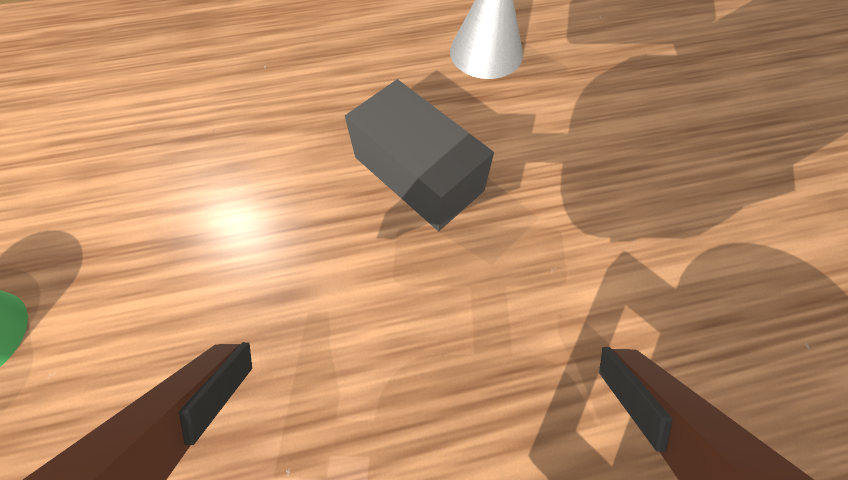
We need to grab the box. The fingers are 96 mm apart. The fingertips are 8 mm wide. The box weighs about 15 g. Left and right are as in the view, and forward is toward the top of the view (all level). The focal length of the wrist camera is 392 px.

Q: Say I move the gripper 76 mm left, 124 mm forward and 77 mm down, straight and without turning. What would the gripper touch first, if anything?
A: The box

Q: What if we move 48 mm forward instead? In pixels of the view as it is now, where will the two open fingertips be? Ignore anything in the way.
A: [279, 206] and [571, 209]
